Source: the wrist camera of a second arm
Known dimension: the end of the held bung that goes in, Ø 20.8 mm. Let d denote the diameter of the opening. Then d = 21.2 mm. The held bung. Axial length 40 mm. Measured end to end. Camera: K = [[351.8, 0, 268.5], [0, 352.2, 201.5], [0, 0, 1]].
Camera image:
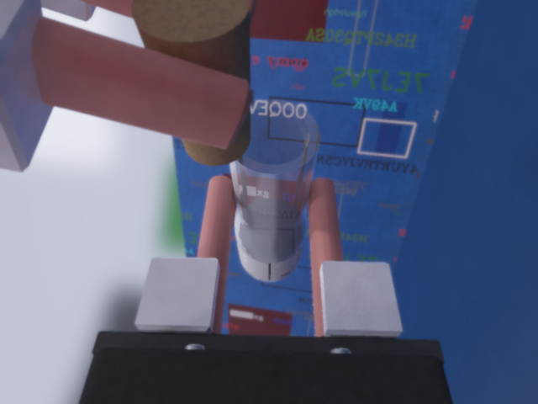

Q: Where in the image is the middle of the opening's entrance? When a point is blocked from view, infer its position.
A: [273, 134]
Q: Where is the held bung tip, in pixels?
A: [217, 138]
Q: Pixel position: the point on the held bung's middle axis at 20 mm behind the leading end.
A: [206, 84]
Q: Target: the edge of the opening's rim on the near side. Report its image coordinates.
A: [276, 164]
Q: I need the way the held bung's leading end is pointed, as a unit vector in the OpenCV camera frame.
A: [-0.01, 0.48, 0.88]
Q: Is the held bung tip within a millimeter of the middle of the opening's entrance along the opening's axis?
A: Yes
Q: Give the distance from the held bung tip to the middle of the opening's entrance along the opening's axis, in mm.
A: 0.1
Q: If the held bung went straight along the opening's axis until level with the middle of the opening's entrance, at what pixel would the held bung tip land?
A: [217, 138]
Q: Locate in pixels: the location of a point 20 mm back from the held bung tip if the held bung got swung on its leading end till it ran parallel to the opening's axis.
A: [206, 84]
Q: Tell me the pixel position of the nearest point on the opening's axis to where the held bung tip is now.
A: [273, 134]
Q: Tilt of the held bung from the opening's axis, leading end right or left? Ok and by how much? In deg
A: 0.0°
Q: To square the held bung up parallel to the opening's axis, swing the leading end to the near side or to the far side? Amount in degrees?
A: 0.0°
